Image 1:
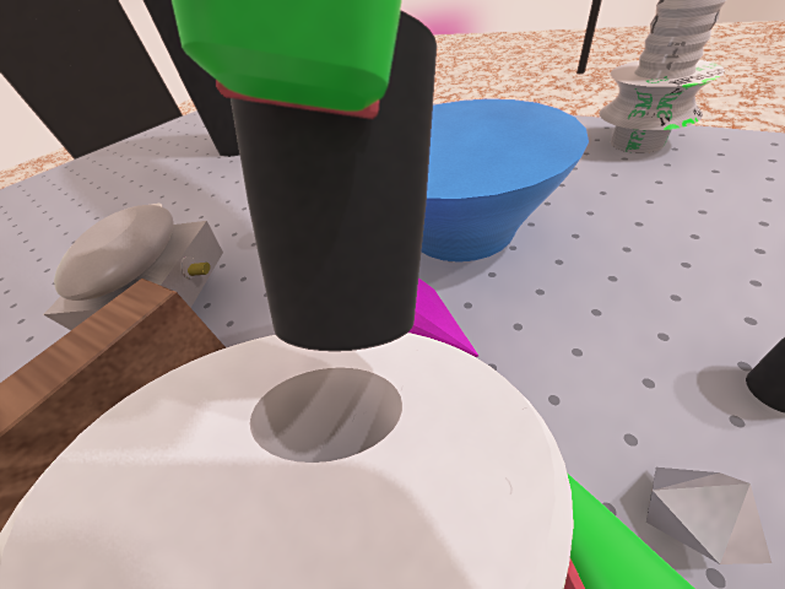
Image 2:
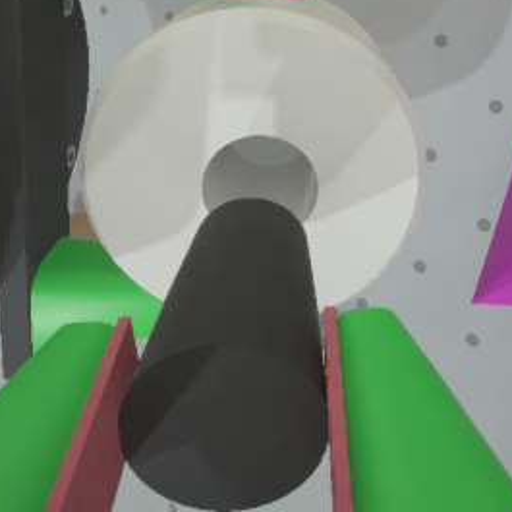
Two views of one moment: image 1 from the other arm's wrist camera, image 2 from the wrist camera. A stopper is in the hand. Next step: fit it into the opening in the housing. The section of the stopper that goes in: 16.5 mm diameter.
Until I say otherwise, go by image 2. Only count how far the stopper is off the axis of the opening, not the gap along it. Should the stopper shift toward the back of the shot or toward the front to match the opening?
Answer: Toward the front
